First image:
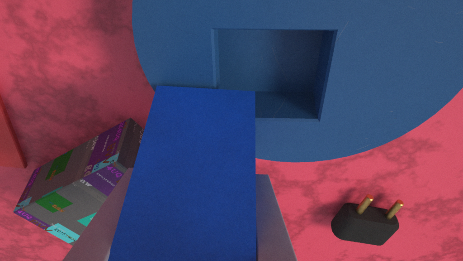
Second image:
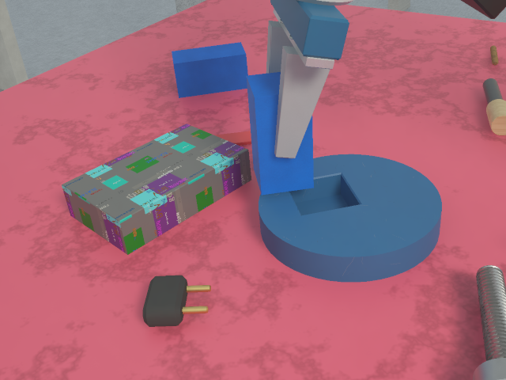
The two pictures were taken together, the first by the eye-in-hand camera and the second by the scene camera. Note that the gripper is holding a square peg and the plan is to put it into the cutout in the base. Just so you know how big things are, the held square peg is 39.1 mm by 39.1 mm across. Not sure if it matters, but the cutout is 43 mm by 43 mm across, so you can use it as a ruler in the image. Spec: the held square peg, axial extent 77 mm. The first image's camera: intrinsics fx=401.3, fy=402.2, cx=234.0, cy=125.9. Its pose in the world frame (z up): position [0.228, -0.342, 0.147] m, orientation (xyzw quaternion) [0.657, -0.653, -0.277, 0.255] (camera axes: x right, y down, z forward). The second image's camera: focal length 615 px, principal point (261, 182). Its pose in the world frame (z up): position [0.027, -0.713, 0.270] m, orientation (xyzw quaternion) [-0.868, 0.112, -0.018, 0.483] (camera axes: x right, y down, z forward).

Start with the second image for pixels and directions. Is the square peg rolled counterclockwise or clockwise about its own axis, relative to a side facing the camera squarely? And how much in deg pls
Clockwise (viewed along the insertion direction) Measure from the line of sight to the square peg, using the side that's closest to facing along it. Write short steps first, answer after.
Across its tip, its midline runs from (257, 181) to (307, 174)
Square to the camera, that would run from (257, 179) to (308, 176)
So it's rolled about 9° counterclockwise
=> counterclockwise, 9°

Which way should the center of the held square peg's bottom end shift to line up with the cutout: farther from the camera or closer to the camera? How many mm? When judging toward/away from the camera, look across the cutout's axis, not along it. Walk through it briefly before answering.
The second image: tip at (282, 177), cutout at (321, 193)
The first image: tip at (206, 124), cutout at (270, 79)
Let g be the gap along the axis, d the offset away from the second image's camera, and s the offset to the right in the second image
s ≈ -28.6 mm
In the second image it looks 12.3 mm out along the axis: 0.83 g + 0.55 d + 0.02 s = 12.3
In the first image it looks -28.6 mm across the axis (right is positive): -0.94 d + 0.34 s = -28.6
Solving: g = 2.2 mm, d = 20.1 mm
=> closer, 20.1 mm

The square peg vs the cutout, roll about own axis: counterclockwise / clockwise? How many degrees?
clockwise, 3°

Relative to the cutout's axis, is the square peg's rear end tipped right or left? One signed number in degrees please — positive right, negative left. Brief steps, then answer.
Tip at (282, 177)
50 mm back along its center line: (279, 118)
If it were straight, that would be at (278, 118)
The difference has a component of 1.1 px right
At about 1.4 px/mm, that's 1.1 / 1.4 = 0.8 mm
Its rear end leans asin(0.8 / 50) = 1° that way, so its tip points left
=> +1

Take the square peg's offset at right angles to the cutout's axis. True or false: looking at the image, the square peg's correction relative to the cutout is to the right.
True

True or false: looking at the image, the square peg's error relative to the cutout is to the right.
False
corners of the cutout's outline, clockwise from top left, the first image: (213, 30), (334, 32), (317, 120), (217, 118)
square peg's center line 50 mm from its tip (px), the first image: (193, 224)
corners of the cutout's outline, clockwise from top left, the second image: (286, 183), (340, 173), (360, 203), (301, 214)
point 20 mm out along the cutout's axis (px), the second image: (321, 169)
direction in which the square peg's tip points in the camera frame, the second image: [0.06, 0.85, 0.53]
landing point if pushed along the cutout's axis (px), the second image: (282, 180)
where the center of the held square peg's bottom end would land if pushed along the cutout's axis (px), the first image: (206, 120)
